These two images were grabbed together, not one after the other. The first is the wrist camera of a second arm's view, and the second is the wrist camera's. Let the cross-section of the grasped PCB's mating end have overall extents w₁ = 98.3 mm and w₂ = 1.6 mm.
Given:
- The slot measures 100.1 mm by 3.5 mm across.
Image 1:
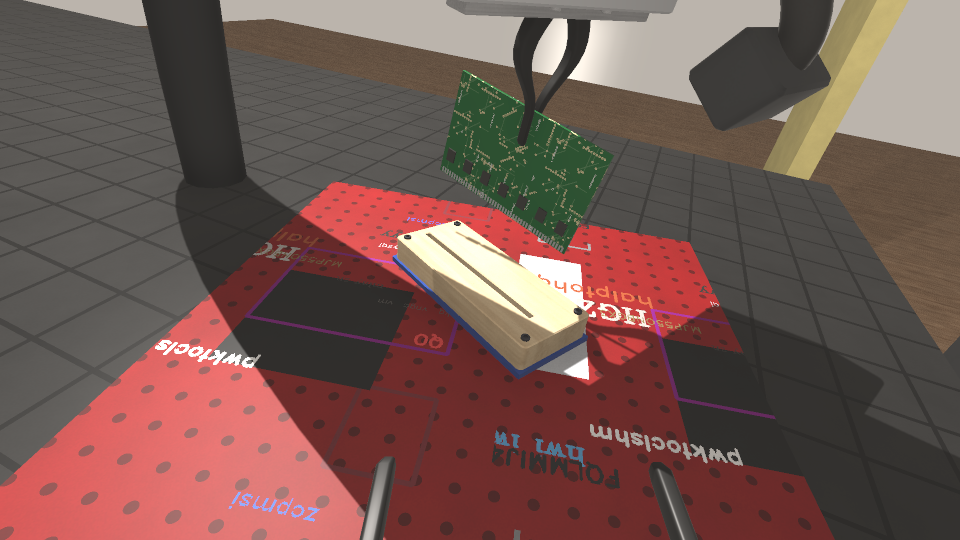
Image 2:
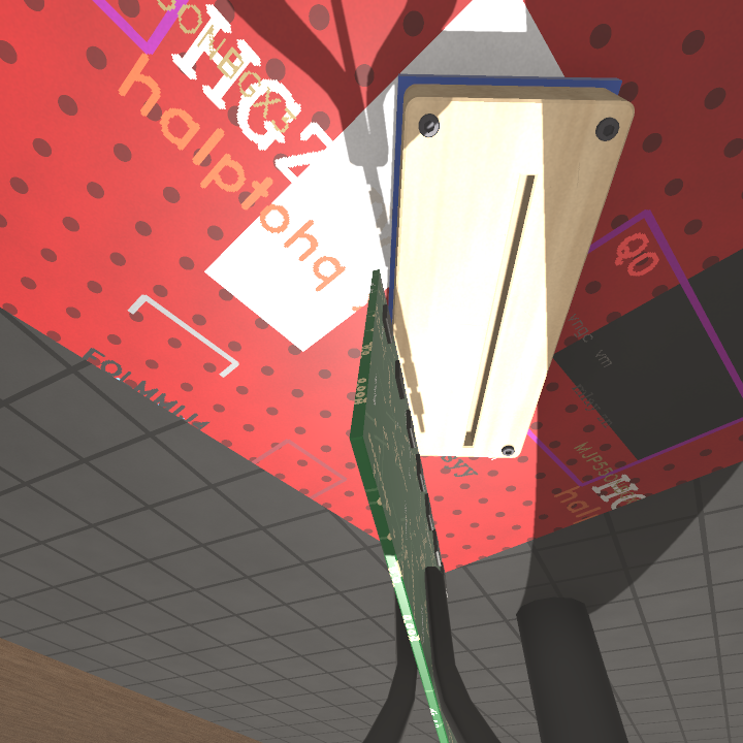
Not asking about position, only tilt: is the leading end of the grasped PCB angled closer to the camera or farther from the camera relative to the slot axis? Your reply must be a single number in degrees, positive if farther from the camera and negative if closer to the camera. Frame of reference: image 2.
11
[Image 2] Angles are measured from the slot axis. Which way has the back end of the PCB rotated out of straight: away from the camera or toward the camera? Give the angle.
Toward the camera, 11°
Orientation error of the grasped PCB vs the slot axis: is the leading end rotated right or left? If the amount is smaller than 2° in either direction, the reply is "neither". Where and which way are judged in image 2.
neither
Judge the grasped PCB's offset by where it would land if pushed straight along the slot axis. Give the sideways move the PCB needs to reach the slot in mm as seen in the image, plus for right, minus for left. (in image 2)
+27 mm
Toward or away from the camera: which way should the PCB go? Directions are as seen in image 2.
Toward the camera
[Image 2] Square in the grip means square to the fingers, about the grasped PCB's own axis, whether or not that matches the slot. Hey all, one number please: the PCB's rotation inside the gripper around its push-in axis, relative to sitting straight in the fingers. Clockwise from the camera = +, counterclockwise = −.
-13°
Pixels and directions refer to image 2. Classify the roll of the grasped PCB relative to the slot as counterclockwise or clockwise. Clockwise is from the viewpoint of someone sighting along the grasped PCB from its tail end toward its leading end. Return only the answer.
Counterclockwise
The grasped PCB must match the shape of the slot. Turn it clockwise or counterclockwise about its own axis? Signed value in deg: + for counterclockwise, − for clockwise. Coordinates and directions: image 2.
-14
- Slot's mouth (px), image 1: [474, 270]
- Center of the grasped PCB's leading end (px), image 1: [498, 209]
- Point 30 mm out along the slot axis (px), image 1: [480, 226]
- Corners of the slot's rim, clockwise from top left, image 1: [426, 234], [430, 233], [533, 314], [528, 316]
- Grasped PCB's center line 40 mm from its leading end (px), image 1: [519, 151]
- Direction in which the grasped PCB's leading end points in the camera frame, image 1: [-0.25, 0.71, 0.65]
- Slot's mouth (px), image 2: [491, 341]
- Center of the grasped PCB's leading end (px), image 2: [412, 437]
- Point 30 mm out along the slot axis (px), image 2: [510, 410]
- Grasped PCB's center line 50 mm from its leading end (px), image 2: [421, 598]
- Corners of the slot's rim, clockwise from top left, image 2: [520, 178], [534, 179], [473, 445], [463, 445]
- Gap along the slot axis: 30 mm
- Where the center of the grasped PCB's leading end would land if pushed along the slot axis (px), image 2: [409, 369]
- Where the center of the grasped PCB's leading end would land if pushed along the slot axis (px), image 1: [492, 250]
